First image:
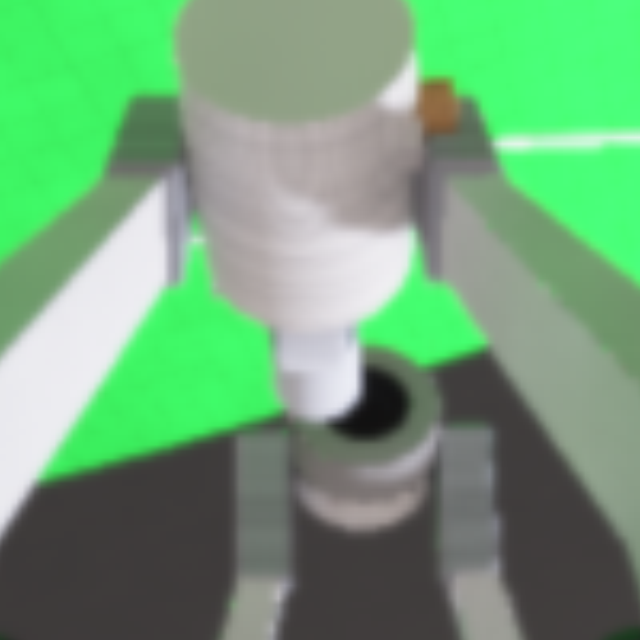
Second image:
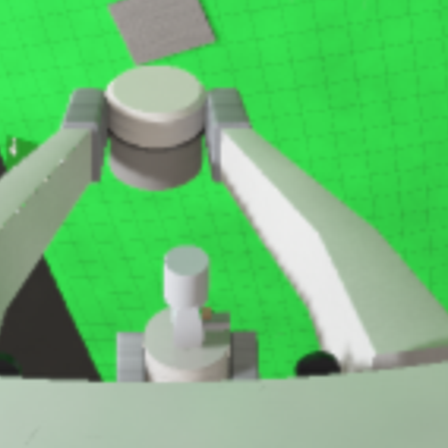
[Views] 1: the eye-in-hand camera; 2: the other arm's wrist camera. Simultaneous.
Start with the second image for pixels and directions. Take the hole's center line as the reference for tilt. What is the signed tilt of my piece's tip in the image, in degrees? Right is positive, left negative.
-2°

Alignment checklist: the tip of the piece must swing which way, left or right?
right

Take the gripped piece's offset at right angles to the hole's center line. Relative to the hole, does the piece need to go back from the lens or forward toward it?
Back from the lens, 12 mm.

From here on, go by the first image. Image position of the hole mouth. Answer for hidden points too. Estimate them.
(365, 402)

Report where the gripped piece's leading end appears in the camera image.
(316, 383)

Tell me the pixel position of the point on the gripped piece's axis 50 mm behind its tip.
(302, 173)

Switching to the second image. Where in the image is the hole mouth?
(155, 161)

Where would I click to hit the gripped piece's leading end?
(186, 260)

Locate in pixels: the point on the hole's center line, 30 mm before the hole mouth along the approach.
(155, 238)

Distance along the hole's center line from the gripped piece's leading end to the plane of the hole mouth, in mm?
26 mm

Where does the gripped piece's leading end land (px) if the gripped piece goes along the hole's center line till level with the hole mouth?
(189, 191)

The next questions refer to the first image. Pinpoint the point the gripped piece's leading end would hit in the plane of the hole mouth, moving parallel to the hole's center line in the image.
(315, 467)
